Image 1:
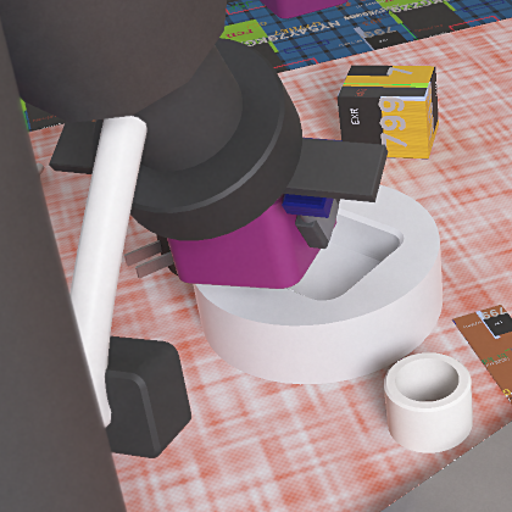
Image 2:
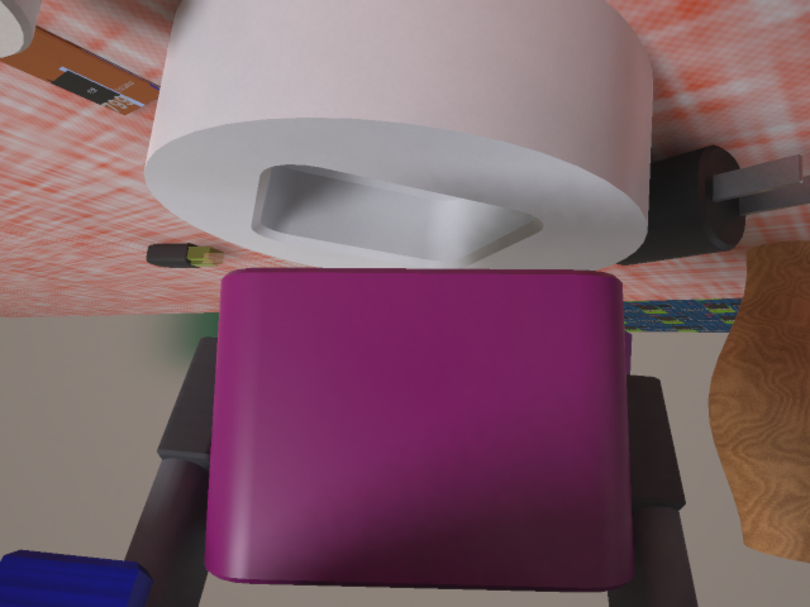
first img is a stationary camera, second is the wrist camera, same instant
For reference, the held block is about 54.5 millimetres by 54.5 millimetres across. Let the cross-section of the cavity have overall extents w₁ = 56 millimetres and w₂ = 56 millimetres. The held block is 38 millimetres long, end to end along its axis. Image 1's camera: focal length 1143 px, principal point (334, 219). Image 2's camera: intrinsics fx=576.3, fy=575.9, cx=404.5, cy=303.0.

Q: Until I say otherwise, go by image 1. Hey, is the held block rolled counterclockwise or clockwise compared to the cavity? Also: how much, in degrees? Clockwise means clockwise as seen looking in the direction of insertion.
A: 19° counterclockwise

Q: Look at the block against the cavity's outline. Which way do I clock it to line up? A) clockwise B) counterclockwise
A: A

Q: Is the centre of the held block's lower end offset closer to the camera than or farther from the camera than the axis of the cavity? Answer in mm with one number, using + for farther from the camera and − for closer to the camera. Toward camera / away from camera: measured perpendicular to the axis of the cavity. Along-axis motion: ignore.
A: -26.1

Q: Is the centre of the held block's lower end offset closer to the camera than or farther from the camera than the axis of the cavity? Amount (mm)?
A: 26.1 mm closer

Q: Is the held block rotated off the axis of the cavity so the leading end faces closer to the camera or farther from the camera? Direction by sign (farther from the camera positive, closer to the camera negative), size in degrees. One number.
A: -4

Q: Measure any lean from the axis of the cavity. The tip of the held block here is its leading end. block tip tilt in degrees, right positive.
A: 4

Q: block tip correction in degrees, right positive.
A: -4
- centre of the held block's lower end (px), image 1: (259, 249)
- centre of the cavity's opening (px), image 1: (319, 248)
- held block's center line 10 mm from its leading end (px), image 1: (254, 229)
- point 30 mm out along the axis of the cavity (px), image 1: (311, 191)
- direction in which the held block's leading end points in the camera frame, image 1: [0.17, 0.85, 0.50]
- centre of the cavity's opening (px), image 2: (383, 229)
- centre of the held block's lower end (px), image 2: (420, 299)
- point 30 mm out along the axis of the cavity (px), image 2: (368, 354)
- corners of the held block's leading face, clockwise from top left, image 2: (212, 266), (631, 270), (543, 319), (299, 316)
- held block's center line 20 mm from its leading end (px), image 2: (419, 418)
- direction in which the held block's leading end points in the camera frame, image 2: [0.01, -0.99, 0.14]
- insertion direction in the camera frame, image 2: [0.11, -0.98, 0.17]
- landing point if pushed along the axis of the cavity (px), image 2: (433, 178)
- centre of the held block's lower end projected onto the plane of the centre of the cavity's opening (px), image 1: (266, 291)
